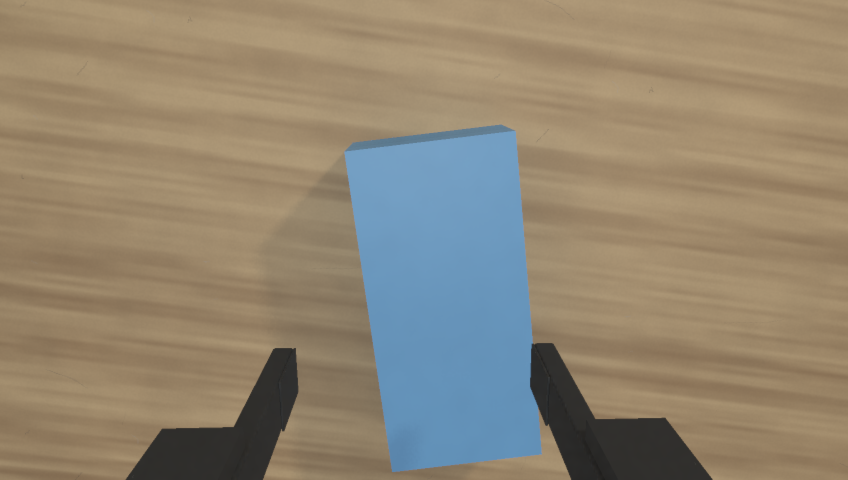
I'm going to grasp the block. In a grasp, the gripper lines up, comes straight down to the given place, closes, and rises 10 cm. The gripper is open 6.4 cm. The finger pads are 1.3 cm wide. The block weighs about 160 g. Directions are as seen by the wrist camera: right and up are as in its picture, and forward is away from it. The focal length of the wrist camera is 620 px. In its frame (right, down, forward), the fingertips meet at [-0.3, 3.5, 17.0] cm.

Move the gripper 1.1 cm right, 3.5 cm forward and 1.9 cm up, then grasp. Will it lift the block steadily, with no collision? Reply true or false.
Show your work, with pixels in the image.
Open fingertips: [351, 291] and [544, 287]
Their height above the table: 2.4 cm
Way in: clear.
The fingers overlap it by 0.6 cm from their tips.
Width at the pads: 5.3 cm
Once gripped, the pads press on it about 5° from head-on.
Weight: about 160 g
Center of mass: [446, 297], 0.6 cm horizontally from the middle of where it's gripped
The pads can hold that.
Answer: true

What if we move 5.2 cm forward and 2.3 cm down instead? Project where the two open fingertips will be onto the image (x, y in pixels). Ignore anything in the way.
[326, 405] and [505, 401]

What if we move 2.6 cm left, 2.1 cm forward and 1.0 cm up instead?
[225, 324] and [434, 320]

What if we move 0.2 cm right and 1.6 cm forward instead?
[313, 358] and [526, 354]

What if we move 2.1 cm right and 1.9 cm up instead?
[373, 301] and [606, 297]

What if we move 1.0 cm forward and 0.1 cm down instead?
[304, 365] and [524, 361]
